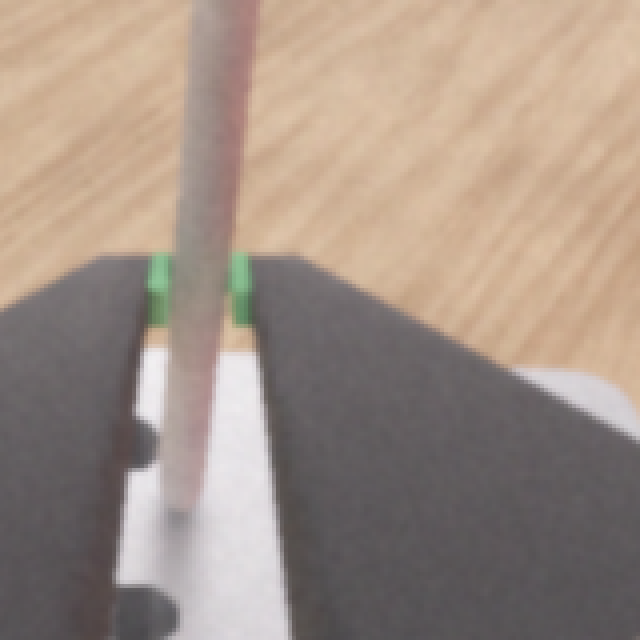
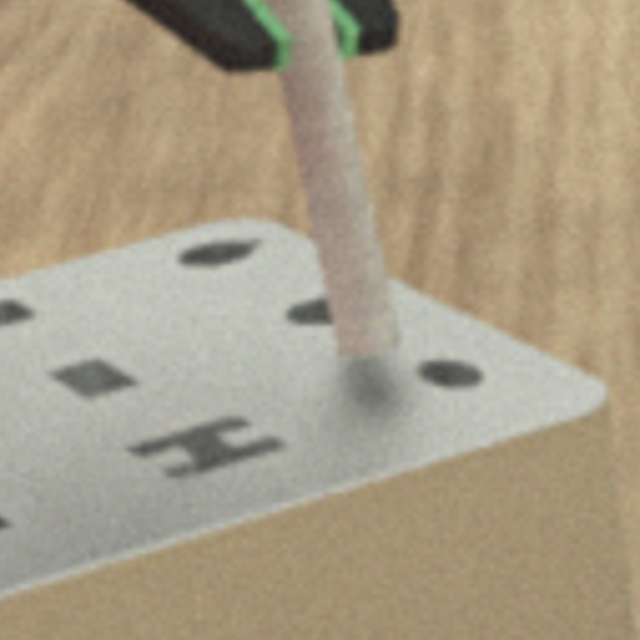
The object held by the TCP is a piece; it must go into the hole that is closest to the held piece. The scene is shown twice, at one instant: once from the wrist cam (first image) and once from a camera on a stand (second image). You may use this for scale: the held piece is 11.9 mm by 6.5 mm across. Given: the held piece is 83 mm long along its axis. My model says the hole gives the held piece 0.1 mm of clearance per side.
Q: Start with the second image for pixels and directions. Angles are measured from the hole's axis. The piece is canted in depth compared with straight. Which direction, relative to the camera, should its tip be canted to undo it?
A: Away from the camera
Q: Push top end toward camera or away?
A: toward
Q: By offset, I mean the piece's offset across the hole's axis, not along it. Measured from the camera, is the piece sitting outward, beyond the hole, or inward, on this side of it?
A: Outward
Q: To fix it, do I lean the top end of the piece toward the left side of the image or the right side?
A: Right side
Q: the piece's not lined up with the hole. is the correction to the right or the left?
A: to the right
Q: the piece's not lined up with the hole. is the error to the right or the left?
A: to the left
